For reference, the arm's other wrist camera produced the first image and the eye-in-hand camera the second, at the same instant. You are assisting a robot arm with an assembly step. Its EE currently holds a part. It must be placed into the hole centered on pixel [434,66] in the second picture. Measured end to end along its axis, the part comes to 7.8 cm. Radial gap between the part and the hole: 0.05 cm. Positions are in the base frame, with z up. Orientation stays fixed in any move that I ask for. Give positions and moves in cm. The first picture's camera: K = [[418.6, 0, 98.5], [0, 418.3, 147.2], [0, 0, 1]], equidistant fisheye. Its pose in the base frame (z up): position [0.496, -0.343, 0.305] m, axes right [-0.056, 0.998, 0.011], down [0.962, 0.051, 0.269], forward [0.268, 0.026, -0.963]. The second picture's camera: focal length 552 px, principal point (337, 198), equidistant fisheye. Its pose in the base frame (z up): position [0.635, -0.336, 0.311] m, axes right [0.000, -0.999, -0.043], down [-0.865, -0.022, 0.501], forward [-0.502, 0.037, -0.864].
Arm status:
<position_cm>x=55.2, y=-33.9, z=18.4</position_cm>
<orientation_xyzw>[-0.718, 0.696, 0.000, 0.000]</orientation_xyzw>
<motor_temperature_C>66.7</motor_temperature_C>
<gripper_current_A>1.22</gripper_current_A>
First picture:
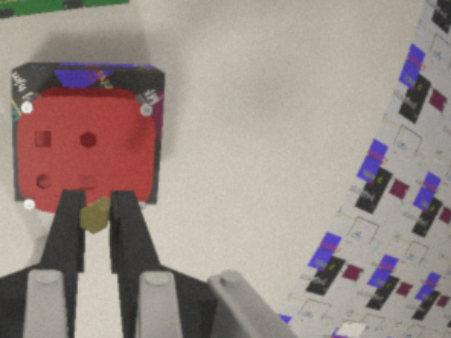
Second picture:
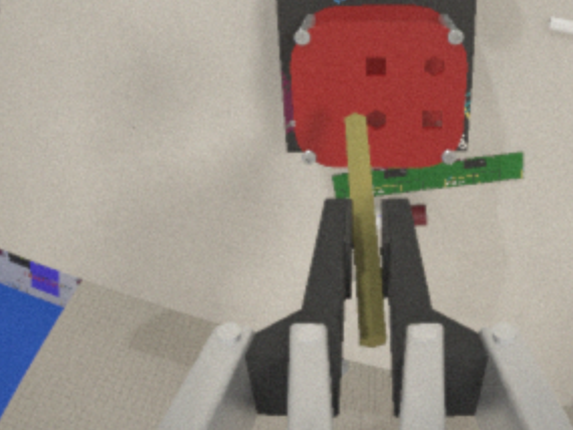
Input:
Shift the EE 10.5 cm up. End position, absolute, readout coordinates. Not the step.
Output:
x=55.2, y=-33.9, z=28.9
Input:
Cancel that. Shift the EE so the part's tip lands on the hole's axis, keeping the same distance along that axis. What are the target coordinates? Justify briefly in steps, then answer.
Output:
Now at x=55.2, y=-33.9, z=18.4
Move by x=0.7, y=-3.1, z=0.0
x: 55.2 + 0.7 = 55.9
y: -33.9 - 3.1 = -37.0
z: 18.4 + 0.0 = 18.4
Answer: x=55.9, y=-37.0, z=18.4
